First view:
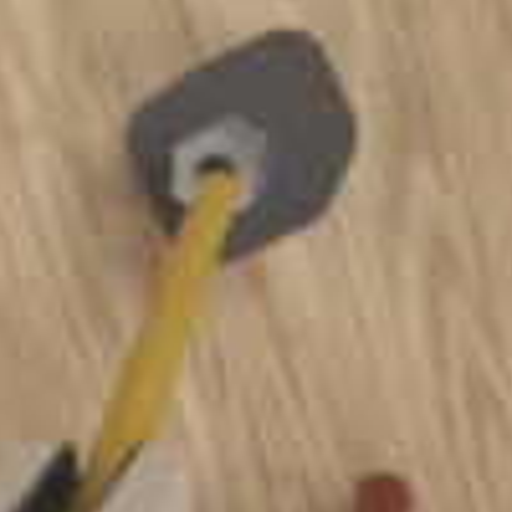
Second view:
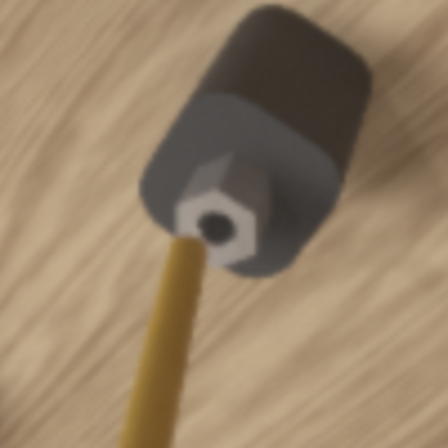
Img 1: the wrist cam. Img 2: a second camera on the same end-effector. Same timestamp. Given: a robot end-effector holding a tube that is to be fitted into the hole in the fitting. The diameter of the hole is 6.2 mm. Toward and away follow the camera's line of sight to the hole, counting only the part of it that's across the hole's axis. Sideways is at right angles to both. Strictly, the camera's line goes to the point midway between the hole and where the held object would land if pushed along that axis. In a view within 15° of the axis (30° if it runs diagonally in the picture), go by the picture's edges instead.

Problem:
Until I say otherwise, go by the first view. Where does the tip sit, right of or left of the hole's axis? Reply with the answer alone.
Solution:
Right
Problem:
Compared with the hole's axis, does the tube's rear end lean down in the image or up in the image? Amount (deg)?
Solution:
Down, 12 deg
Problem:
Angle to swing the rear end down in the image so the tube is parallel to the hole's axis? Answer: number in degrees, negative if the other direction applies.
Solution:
-12
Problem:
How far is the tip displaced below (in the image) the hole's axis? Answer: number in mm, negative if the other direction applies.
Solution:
0.0
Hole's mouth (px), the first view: (214, 175)
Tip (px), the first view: (218, 190)
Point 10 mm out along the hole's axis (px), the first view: (200, 189)
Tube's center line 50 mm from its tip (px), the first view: (148, 377)
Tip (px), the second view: (188, 252)
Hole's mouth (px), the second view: (216, 230)
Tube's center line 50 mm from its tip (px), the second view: (147, 438)
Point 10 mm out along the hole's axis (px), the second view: (200, 263)
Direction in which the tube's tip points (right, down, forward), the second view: [-0.14, -0.33, 0.94]
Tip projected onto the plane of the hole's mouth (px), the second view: (205, 216)
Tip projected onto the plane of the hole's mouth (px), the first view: (231, 174)
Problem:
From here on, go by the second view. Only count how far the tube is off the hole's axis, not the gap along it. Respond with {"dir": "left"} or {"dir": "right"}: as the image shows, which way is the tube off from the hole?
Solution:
{"dir": "left"}
